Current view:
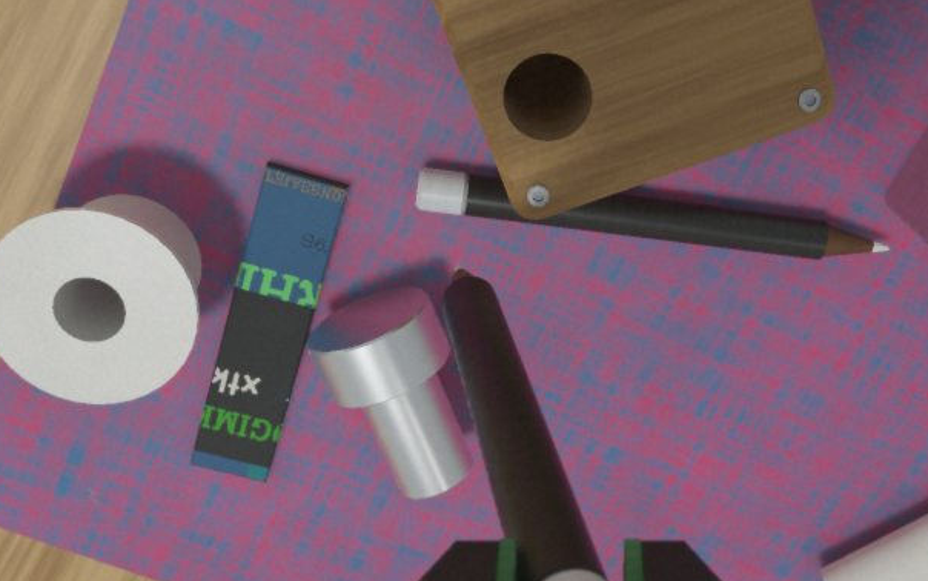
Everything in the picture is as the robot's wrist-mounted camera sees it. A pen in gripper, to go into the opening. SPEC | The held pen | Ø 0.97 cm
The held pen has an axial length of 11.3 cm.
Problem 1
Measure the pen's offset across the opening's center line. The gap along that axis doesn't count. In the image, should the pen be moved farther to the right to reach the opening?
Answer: Yes

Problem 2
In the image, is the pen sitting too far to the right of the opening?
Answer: No

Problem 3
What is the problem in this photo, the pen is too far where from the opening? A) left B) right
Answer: A

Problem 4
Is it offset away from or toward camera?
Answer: Away

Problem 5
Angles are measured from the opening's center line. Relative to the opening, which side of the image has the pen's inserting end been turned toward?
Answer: Left

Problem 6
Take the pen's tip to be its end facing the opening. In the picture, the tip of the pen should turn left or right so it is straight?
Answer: right

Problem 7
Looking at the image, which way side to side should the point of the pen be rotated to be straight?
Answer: Right
